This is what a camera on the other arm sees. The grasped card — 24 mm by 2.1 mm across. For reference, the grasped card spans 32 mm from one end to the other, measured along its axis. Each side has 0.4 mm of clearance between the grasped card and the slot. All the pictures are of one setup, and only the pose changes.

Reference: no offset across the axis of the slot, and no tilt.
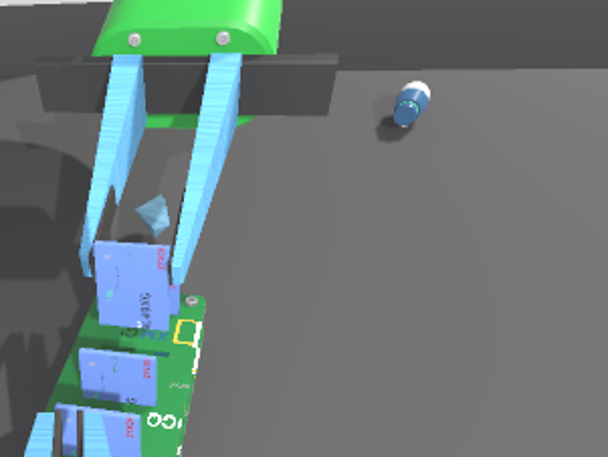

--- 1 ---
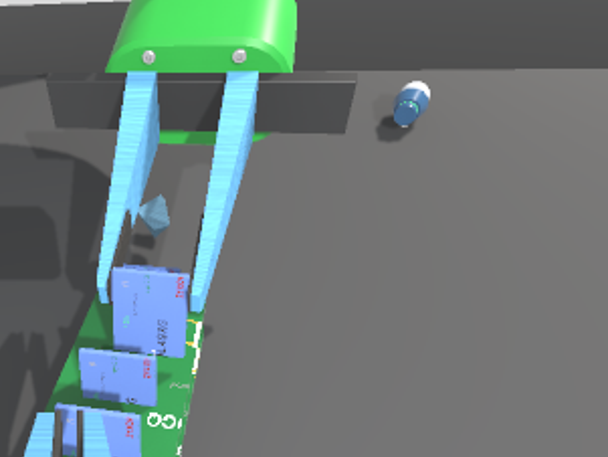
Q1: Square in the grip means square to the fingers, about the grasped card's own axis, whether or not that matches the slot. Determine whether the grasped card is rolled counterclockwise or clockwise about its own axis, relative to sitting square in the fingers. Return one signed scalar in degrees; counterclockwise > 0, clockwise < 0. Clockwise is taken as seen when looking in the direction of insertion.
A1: 0
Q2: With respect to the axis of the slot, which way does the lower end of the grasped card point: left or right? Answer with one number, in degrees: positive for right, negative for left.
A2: -1
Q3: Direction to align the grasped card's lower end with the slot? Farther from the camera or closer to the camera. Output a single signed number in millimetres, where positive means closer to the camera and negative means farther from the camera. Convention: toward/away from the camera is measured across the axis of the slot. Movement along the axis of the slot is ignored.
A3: -7.3
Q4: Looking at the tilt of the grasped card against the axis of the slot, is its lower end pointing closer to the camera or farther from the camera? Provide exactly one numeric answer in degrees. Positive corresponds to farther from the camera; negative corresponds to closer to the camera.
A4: 0
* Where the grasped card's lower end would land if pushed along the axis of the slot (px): (149, 363)

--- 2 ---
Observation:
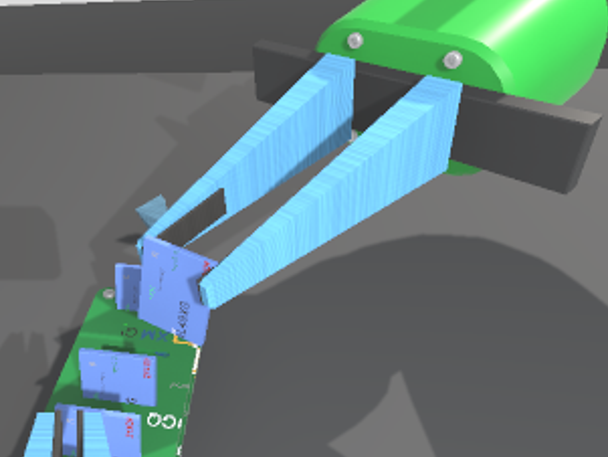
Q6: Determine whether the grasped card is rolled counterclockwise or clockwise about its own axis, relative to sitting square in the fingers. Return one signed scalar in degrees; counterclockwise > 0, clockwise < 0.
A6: 18
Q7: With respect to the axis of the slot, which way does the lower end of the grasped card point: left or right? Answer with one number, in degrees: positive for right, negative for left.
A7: -4
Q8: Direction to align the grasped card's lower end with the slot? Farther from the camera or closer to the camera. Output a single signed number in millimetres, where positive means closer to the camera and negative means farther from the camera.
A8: -7.4
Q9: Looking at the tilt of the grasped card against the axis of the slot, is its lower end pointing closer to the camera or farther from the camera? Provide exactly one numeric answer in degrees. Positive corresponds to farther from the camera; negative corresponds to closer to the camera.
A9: 4
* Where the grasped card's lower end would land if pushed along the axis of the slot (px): (169, 364)

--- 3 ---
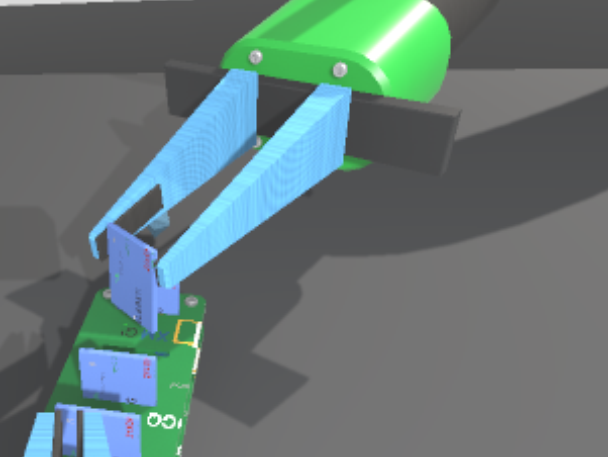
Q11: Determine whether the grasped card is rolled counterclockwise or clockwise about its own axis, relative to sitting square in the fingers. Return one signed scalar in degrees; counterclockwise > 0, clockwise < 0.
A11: -13
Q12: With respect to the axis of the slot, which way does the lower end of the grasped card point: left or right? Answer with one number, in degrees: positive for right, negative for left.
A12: 0
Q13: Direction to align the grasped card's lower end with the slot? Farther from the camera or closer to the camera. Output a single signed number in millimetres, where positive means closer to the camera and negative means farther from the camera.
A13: 5.7
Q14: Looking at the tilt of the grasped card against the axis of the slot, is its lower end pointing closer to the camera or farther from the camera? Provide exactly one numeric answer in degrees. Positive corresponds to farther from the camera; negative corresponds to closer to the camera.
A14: 1
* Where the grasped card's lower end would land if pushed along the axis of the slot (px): (134, 340)

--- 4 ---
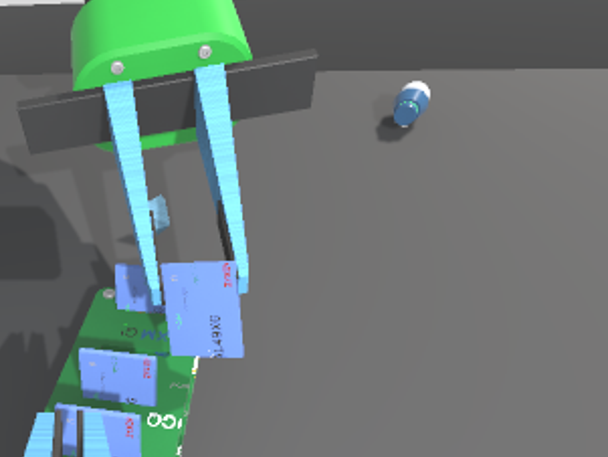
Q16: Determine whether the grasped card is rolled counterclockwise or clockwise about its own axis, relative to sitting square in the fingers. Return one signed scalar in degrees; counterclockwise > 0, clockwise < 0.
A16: -23
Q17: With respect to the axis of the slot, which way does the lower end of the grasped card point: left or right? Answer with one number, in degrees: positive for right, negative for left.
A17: 8
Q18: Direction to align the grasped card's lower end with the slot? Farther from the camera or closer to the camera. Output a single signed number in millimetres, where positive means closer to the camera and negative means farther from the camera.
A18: -9.8
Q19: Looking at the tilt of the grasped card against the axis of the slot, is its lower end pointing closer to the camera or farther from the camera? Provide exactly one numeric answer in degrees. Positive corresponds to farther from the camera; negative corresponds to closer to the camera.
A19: -16
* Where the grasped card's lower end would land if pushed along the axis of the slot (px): (205, 370)

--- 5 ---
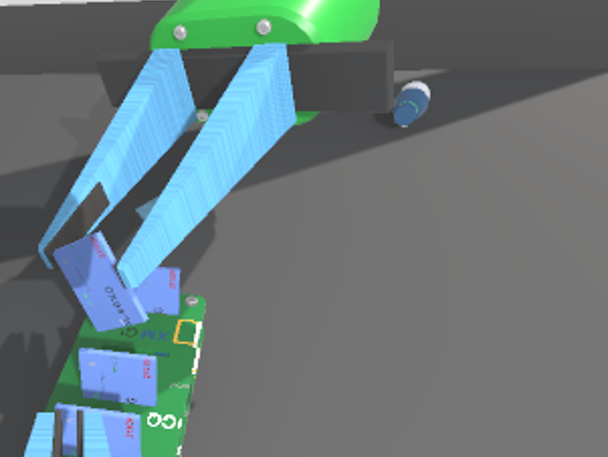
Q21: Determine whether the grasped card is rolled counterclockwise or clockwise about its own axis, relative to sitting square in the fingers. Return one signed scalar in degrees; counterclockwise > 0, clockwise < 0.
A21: 0
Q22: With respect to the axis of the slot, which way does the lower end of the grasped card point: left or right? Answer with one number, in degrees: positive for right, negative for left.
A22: 26
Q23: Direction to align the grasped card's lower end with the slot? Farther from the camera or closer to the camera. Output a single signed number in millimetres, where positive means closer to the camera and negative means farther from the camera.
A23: -5.1
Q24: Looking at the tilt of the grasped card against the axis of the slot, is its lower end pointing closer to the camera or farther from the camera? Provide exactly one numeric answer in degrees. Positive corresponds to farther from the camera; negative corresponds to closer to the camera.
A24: -20
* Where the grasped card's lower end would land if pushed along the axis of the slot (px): (123, 360)

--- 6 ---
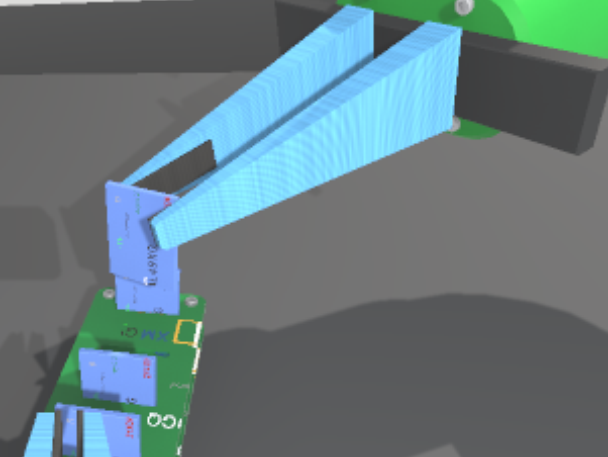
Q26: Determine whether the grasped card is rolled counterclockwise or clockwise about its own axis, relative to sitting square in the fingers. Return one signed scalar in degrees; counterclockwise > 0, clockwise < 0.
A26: 29
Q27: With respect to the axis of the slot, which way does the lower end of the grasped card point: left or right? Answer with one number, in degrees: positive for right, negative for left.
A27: 0
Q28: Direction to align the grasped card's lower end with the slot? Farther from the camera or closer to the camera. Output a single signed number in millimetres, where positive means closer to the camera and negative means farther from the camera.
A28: 0.4
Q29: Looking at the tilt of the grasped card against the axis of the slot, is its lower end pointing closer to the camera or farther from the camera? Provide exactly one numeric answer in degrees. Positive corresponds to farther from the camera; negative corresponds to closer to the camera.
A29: 0
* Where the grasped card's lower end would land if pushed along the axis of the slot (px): (144, 349)

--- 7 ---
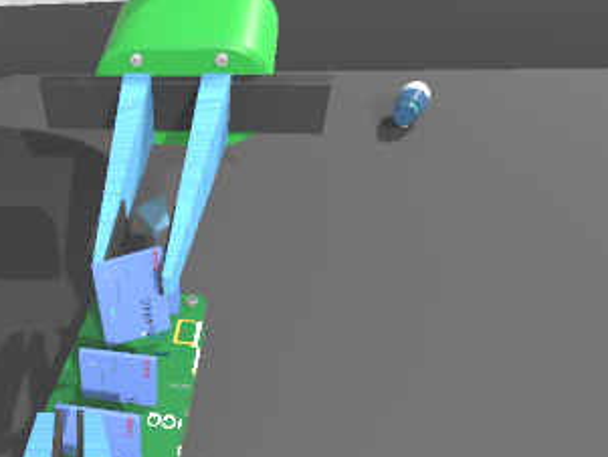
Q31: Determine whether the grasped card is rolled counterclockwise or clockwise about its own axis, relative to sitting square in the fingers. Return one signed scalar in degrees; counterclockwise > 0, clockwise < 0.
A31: 30
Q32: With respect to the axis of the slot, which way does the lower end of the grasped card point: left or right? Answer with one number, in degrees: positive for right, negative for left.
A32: 6
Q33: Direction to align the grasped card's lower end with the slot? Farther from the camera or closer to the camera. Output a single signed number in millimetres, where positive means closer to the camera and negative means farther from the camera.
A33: 2.9
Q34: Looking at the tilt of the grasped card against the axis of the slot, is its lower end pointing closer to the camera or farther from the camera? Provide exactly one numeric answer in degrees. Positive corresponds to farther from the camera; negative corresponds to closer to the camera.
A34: -5
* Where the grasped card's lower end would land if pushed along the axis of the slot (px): (138, 345)
